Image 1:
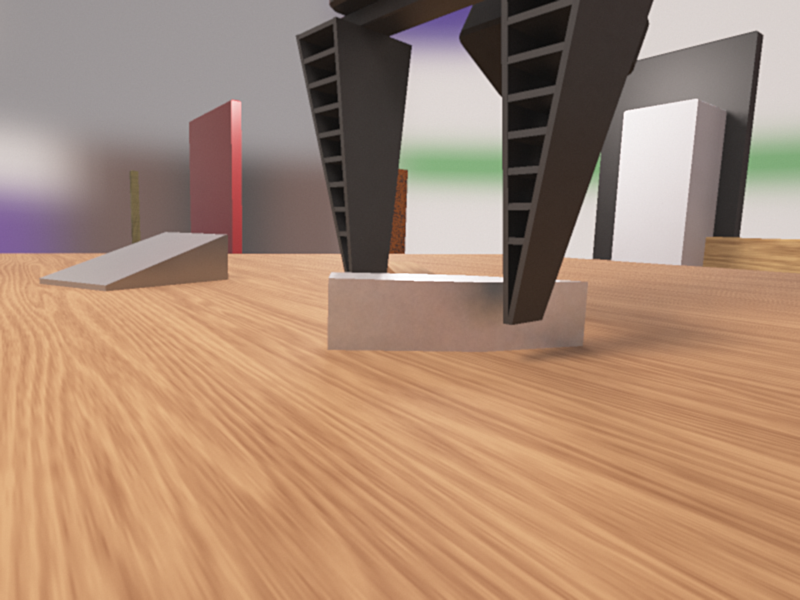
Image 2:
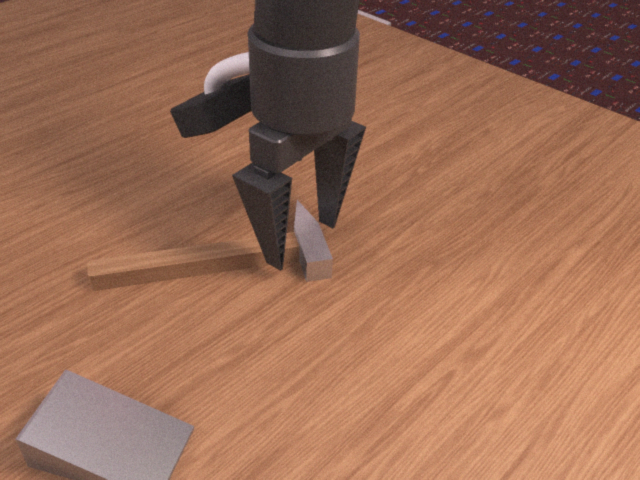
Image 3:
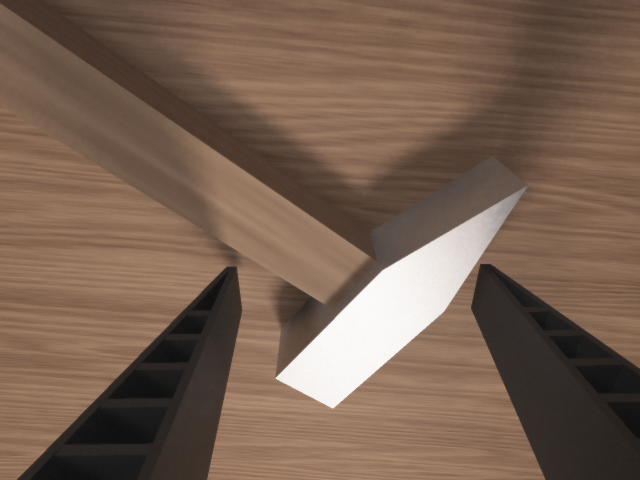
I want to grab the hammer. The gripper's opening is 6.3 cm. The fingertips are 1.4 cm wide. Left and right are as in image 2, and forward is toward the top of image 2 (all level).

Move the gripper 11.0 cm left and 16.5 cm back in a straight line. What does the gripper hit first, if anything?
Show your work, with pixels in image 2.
Path of the gripper's tip: (301, 244) to (115, 417)
Height above the table: 1.1 cm to 1.1 cm
After 0.9 cm, a finger hits the hammer at (312, 217).
Answer: The hammer
